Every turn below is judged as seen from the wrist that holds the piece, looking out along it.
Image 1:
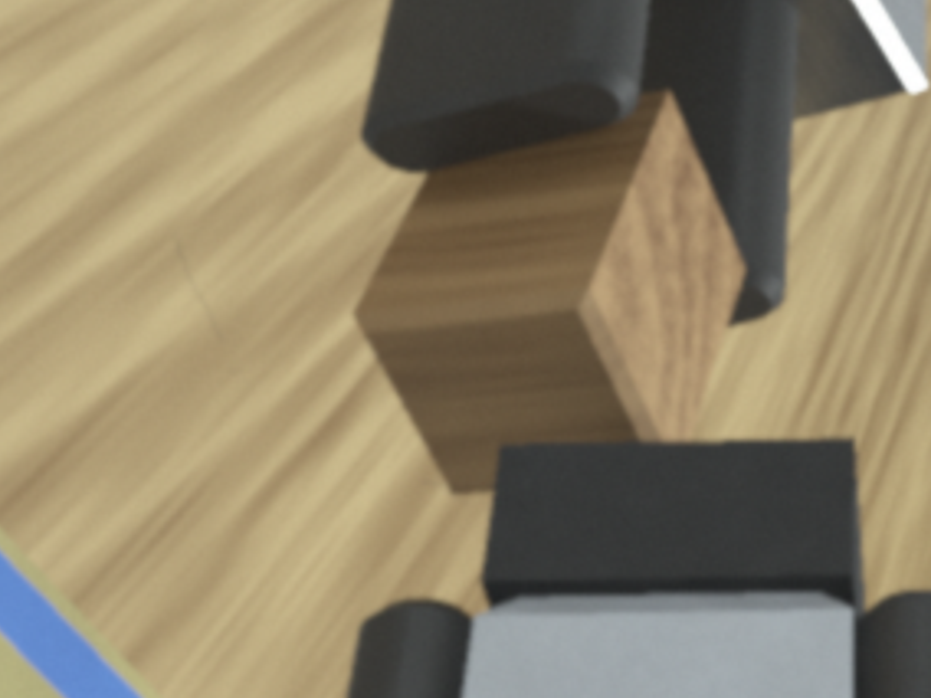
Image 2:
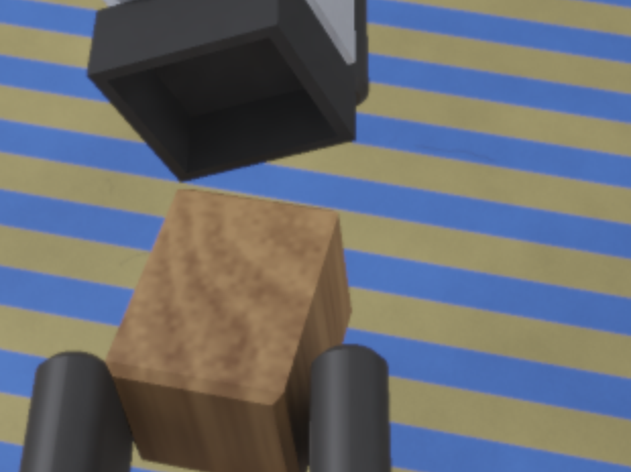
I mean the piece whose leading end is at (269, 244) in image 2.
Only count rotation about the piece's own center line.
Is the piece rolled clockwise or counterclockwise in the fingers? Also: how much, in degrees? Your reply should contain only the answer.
counterclockwise, 3.2 degrees
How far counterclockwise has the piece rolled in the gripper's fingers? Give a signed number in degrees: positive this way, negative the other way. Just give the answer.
3.2
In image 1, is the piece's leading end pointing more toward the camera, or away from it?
toward
